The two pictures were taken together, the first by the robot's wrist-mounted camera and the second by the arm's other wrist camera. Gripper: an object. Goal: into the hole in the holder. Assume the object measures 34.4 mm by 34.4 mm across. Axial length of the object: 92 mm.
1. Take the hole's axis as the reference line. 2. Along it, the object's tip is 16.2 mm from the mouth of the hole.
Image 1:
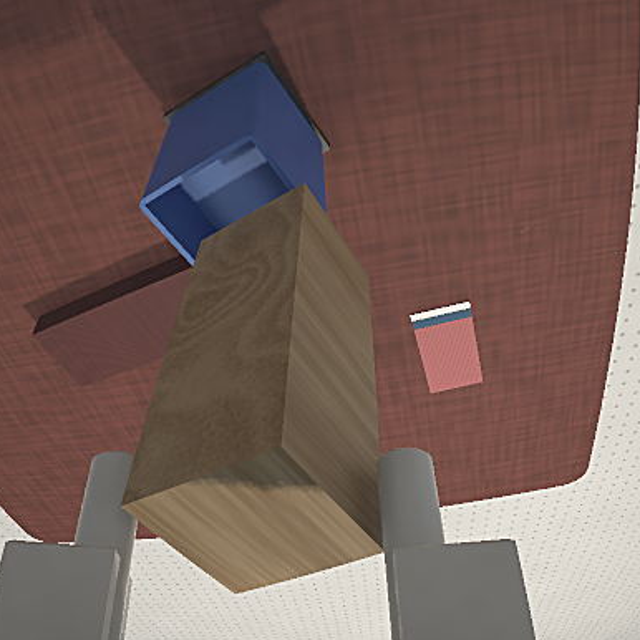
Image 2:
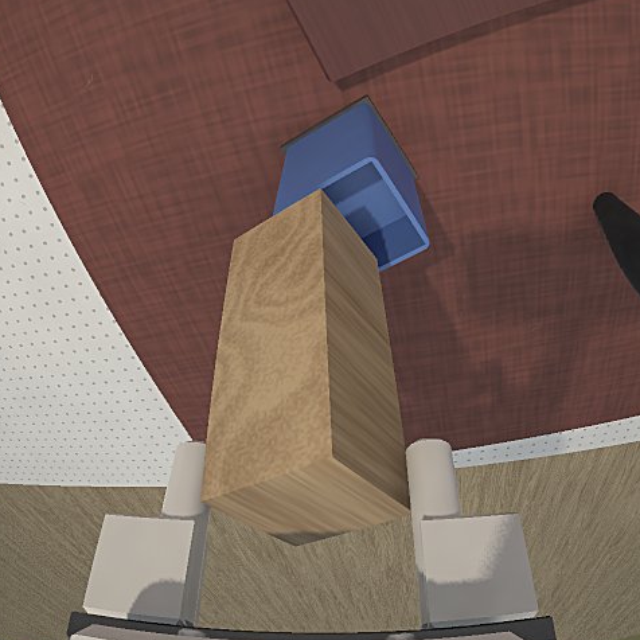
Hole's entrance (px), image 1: (234, 220)
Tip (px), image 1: (285, 258)
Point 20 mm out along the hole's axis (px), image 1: (229, 260)
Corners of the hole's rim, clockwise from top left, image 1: (144, 205), (251, 139), (323, 236), (221, 289)
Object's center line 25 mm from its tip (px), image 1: (279, 310)
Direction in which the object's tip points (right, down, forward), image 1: [0.03, -0.59, 0.81]
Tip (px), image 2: (306, 249)
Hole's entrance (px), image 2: (352, 229)
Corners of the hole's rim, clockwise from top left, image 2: (276, 215), (371, 161), (425, 244), (336, 289)
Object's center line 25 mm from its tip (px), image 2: (306, 301)
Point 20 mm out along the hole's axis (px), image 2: (353, 260)
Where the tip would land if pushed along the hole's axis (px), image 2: (309, 224)
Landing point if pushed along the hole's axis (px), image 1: (286, 226)
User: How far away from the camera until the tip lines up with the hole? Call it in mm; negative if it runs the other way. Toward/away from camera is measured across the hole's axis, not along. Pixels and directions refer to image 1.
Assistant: -0.7
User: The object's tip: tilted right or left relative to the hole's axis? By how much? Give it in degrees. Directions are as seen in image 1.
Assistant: 3.3 degrees right
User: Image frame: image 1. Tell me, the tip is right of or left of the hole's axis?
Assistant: Right
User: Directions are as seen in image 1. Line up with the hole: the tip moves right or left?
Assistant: Left
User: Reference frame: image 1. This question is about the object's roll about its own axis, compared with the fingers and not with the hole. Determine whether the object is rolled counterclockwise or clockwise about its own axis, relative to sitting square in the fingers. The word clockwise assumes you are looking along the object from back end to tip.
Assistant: Counterclockwise
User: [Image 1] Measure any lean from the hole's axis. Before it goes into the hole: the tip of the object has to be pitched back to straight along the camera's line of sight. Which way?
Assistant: Toward the lens
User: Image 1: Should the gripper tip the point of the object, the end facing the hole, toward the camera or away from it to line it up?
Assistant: Toward the camera
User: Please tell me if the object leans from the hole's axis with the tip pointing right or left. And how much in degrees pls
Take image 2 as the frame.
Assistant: 3.1 degrees left
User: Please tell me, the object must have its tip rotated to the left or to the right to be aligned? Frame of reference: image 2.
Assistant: To the right.
